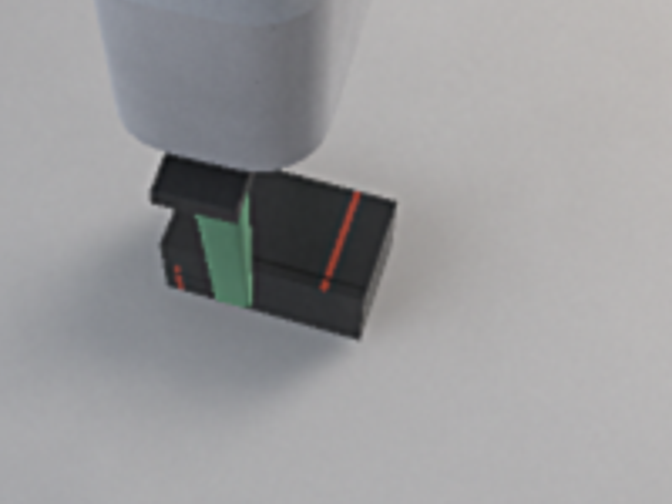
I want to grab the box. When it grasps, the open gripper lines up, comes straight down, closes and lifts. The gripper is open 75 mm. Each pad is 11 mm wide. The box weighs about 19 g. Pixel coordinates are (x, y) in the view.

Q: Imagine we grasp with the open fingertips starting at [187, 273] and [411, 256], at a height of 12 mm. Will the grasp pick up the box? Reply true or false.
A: false
